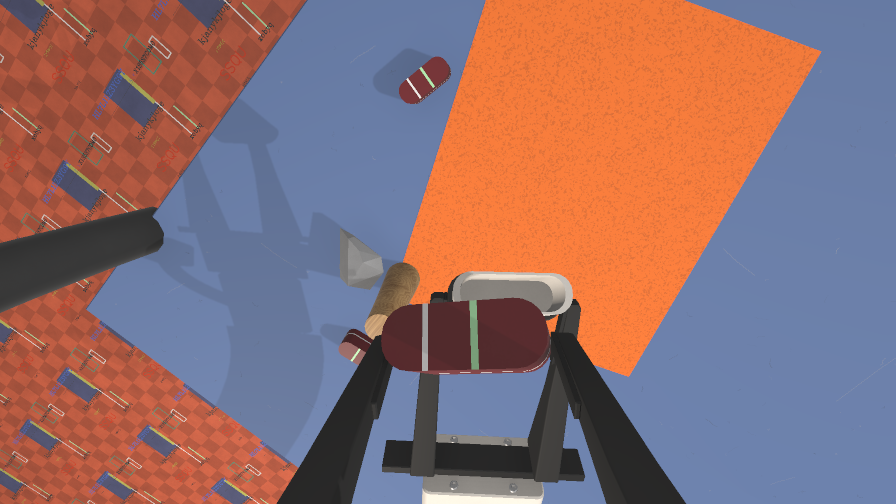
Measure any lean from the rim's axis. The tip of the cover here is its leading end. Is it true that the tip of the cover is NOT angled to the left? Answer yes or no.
yes
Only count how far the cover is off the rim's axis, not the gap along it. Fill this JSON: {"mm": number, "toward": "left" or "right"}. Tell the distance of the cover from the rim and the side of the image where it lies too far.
{"mm": 14.4, "toward": "left"}
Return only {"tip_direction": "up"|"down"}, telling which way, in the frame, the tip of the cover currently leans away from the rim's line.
{"tip_direction": "down"}
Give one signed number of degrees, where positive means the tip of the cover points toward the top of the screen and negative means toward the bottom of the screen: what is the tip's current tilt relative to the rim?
-8
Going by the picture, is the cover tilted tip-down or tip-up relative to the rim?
tip-down
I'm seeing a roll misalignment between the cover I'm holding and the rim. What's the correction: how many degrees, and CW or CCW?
3° CW
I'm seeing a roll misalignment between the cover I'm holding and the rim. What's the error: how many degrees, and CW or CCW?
3° CCW
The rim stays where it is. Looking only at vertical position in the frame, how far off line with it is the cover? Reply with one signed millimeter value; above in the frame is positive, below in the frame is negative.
-20.5 mm
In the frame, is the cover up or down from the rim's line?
It's down from the line in the frame.
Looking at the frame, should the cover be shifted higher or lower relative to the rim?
Higher
